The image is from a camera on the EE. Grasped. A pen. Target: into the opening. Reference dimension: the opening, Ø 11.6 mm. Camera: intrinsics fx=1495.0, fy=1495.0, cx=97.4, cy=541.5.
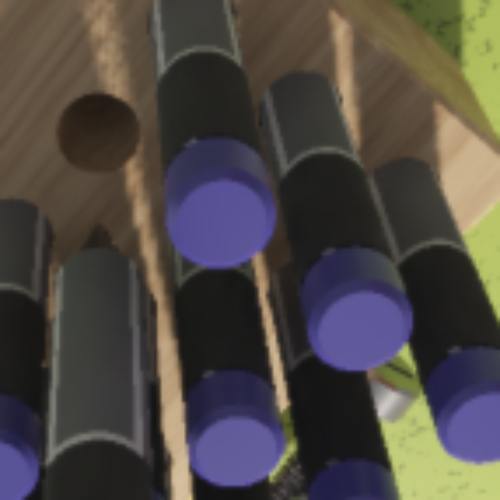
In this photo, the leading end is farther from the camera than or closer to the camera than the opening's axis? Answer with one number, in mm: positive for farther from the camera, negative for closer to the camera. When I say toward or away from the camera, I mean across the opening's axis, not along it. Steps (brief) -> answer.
Leading end at (99, 226), opening at (98, 134)
Gap along the axis ≈ 15.1 mm
Pushed straight in, it lands at (99, 178)
Its miss has a component of 44.9 px farther from the camera
Scale that way ≈ 6.84 px/mm
Offset = 44.9 / 6.84 = 6.6 mm
So: +6.6
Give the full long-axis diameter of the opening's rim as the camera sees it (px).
84
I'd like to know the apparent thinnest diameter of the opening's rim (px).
80
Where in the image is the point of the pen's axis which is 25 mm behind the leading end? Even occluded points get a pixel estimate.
(99, 320)
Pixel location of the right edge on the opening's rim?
(140, 133)
